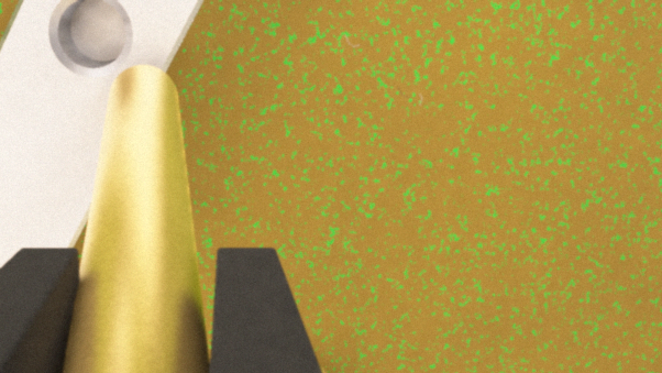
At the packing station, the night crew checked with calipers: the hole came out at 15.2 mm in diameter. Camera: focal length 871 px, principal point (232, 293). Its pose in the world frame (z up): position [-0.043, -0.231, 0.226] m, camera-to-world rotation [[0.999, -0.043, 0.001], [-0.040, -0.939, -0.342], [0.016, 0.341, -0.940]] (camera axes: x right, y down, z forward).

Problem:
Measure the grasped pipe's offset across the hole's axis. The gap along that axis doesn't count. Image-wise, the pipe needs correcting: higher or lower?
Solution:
Higher
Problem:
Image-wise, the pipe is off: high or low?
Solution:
Low
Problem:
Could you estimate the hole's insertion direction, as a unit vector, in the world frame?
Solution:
[0.00, 0.00, -1.00]
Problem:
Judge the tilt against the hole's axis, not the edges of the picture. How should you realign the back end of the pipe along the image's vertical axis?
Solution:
Tilt it up
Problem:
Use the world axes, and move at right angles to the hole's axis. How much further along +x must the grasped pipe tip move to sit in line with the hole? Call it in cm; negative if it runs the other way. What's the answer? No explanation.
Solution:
-1.15
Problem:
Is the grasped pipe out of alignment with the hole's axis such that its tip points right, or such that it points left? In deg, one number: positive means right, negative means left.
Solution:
-4
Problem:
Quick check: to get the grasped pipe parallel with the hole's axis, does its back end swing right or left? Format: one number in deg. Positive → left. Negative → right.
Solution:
+4
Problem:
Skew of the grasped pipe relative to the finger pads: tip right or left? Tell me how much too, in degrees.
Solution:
Left, 5 deg
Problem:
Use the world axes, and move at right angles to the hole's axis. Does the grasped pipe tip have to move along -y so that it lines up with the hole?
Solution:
No
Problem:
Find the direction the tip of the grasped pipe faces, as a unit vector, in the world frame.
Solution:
[-0.06, 0.12, -0.99]
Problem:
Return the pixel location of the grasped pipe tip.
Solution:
(143, 99)
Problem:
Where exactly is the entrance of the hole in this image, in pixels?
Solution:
(90, 34)
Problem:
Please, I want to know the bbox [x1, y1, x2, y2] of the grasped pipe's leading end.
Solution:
[109, 65, 178, 133]
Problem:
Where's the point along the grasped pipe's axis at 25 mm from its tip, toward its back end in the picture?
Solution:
(143, 132)
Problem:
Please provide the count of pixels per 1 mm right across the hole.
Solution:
4.5
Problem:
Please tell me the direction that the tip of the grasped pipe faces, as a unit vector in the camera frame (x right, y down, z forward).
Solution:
[-0.08, -0.45, 0.89]
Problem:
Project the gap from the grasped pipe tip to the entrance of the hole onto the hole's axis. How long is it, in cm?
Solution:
Can't tell exactly when looking along the axis: about 0.10 to 2.20 cm. A side view would settle it.
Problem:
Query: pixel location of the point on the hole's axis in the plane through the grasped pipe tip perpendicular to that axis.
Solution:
(84, 37)
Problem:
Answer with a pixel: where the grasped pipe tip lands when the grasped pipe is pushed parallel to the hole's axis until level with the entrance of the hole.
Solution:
(147, 94)
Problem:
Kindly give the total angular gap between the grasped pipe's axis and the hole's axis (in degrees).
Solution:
8 deg
